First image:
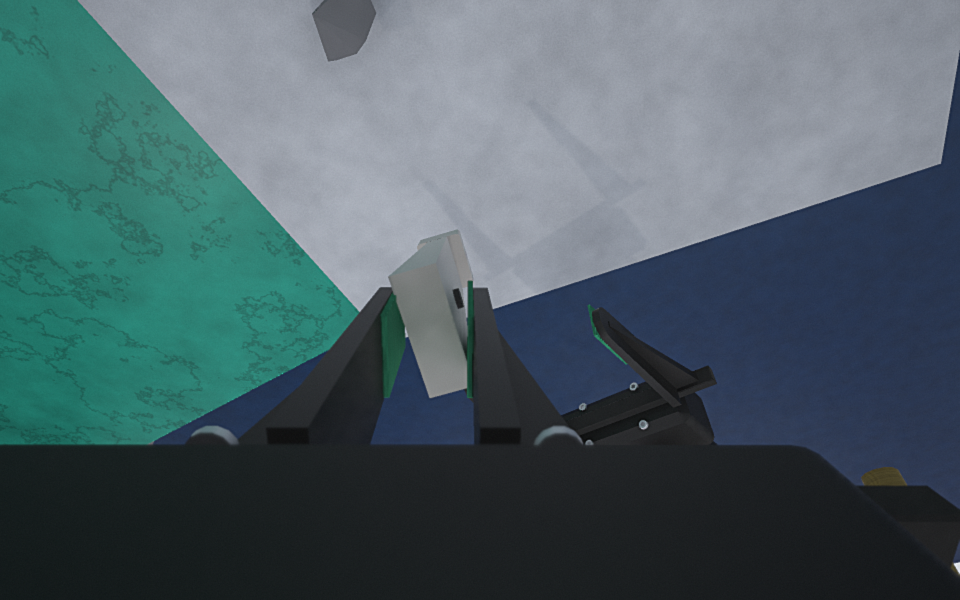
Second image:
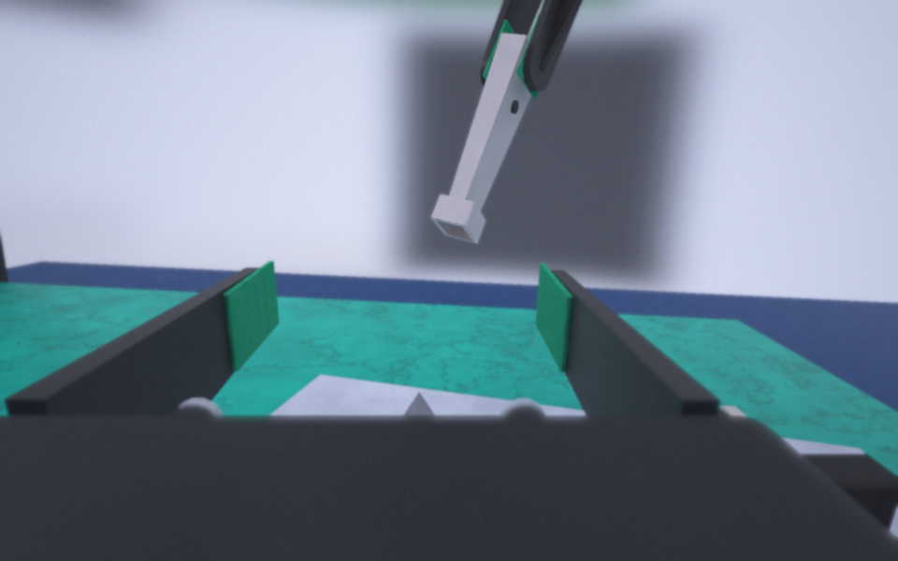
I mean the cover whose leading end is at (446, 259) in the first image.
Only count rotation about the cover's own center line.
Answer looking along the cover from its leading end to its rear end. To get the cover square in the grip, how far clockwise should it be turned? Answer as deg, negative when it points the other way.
-17
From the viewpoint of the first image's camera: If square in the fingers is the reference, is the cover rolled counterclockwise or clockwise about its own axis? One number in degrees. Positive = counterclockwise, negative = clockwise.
17
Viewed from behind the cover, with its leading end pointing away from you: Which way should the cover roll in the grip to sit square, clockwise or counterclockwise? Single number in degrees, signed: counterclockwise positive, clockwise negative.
-17
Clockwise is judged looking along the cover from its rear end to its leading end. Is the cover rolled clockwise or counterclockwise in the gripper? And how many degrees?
Counterclockwise, 17 deg
